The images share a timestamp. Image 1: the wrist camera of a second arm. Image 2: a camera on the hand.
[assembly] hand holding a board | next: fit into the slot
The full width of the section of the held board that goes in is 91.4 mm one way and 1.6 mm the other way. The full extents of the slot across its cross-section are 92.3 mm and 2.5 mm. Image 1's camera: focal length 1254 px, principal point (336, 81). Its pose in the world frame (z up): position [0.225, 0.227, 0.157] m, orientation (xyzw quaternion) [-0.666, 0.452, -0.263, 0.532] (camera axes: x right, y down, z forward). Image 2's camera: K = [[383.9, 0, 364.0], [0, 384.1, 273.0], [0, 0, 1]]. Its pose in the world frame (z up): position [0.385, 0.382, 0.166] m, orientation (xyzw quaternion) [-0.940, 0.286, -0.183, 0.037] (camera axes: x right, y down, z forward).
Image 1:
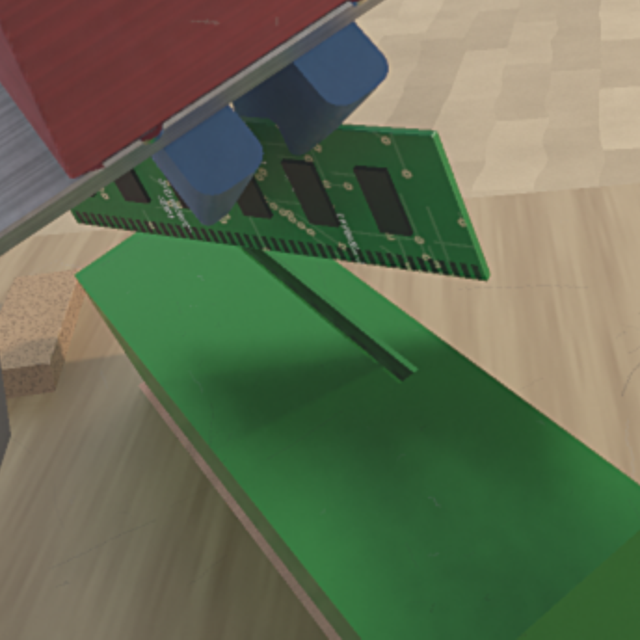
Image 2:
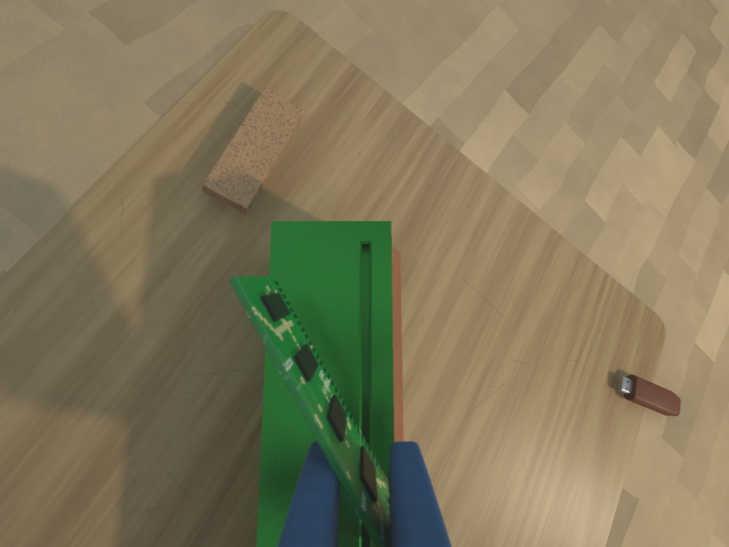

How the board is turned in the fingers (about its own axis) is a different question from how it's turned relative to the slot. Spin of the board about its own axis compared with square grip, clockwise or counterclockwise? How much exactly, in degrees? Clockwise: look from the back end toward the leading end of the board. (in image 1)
29° counterclockwise

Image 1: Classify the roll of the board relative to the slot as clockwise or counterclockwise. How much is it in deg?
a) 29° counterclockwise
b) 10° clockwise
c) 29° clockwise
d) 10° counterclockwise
a

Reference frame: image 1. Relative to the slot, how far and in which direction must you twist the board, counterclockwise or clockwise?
Twist it 29° clockwise.
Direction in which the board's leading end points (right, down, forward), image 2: [0.00, 0.01, 1.00]
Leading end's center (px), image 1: (262, 247)
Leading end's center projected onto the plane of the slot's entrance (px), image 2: (356, 418)
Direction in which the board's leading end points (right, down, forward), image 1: [0.32, 0.77, 0.55]
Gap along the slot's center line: 12.9 mm
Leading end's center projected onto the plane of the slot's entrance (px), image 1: (292, 299)
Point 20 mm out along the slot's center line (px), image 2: (365, 399)

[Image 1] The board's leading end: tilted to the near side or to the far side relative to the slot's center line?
Far side
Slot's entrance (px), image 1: (286, 275)
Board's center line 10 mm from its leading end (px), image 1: (242, 208)
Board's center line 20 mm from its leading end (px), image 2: (353, 463)
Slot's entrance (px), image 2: (365, 390)
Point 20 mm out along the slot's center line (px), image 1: (240, 195)
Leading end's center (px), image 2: (355, 427)

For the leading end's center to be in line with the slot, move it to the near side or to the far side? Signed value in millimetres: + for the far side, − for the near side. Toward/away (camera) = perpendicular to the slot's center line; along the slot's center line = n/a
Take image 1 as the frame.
+8.5

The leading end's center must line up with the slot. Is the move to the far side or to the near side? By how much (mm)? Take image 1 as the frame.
8.5 mm to the far side

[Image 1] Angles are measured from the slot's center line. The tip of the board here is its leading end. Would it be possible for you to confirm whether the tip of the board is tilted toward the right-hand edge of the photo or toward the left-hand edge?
It is tilted toward the left-hand edge.

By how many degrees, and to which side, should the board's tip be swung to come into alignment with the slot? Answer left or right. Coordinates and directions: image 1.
2 degrees, right

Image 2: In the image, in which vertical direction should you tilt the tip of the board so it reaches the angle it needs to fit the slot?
Down

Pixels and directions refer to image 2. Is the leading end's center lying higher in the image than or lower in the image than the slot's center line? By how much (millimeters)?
8.1 mm lower

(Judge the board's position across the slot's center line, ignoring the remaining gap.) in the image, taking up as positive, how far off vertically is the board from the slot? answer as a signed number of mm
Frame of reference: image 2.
-8.1 mm
